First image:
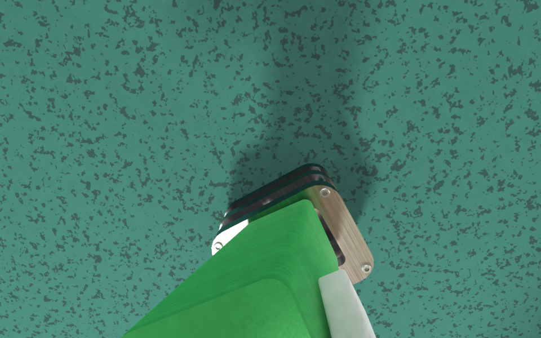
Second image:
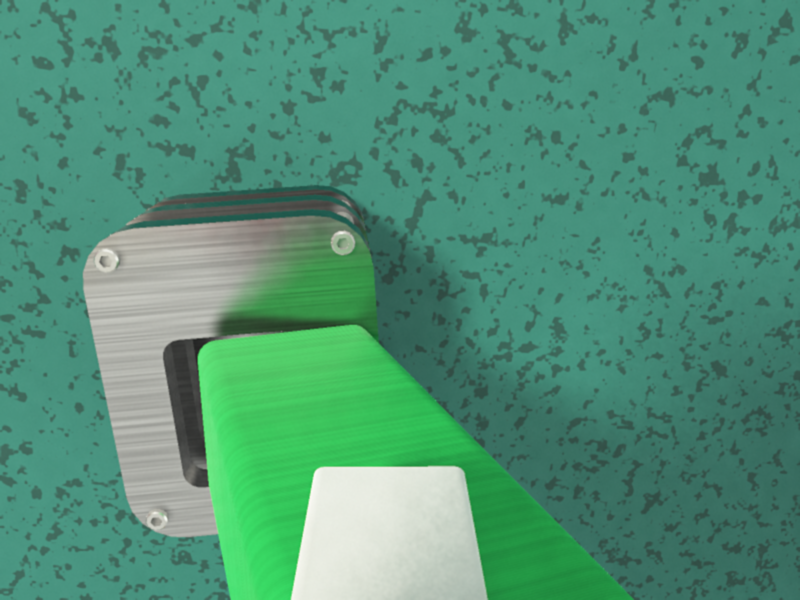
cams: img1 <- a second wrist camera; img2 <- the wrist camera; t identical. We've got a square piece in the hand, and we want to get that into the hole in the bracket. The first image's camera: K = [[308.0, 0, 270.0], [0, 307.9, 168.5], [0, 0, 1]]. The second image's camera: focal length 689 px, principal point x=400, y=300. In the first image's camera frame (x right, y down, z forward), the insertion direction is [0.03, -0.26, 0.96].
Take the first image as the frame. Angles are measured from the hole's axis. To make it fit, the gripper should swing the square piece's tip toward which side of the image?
Left

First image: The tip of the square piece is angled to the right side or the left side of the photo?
It is angled to the right side.

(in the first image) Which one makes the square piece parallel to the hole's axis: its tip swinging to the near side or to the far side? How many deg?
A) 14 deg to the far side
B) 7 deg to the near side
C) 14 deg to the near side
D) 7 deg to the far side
C

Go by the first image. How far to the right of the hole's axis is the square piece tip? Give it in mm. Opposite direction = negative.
-4

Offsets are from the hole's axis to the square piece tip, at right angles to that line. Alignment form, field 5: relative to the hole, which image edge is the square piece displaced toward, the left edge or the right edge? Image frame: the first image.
Left edge

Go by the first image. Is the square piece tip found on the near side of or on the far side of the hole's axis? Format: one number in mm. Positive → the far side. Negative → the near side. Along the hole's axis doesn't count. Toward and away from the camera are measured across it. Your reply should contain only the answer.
-6

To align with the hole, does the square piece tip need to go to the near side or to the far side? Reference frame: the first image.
far side

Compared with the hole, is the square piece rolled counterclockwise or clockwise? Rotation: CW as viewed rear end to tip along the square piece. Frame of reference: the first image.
clockwise

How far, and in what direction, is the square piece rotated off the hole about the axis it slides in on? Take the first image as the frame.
3 degrees clockwise
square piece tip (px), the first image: x=291, y=244
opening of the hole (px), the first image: x=300, y=249
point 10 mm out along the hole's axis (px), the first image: x=302, y=261
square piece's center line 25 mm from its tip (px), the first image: x=284, y=262
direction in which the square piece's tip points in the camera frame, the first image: [0.17, -0.04, 0.98]
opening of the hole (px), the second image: x=256, y=410
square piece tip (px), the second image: x=289, y=411
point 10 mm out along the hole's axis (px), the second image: x=250, y=434
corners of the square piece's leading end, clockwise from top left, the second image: x=196, y=342, x=368, y=323, x=370, y=470, x=210, y=501
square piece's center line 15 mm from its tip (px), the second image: x=306, y=445
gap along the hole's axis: 5 mm
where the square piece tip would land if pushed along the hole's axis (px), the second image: x=291, y=400
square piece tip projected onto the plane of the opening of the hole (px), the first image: x=290, y=239

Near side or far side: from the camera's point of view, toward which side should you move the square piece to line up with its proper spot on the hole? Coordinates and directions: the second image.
Far side
